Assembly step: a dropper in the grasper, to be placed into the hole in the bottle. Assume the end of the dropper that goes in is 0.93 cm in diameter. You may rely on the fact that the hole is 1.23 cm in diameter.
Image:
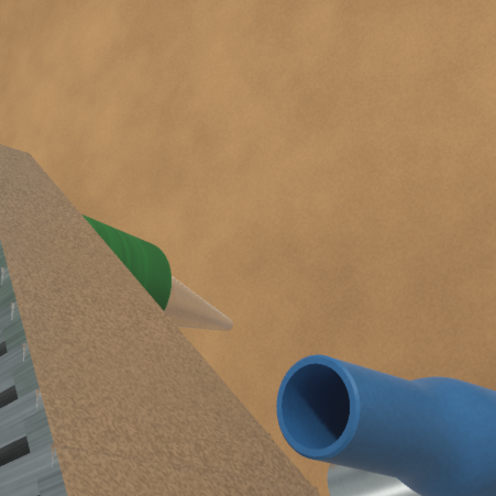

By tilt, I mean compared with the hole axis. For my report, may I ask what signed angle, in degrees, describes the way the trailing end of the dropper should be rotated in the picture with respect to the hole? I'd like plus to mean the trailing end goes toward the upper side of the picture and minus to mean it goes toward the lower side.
-3°

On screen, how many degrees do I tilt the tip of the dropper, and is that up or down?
3°, up

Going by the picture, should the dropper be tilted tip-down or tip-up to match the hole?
tip-up

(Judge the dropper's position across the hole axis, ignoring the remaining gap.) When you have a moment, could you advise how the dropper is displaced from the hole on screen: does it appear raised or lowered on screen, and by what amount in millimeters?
Raised, 8 mm

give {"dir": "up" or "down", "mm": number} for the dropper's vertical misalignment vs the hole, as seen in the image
{"dir": "up", "mm": 8}

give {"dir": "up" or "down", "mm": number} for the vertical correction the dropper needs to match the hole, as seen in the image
{"dir": "down", "mm": 8}

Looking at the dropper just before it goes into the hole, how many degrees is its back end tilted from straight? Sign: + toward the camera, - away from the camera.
+4°

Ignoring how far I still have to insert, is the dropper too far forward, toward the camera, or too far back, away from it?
It's too far back.
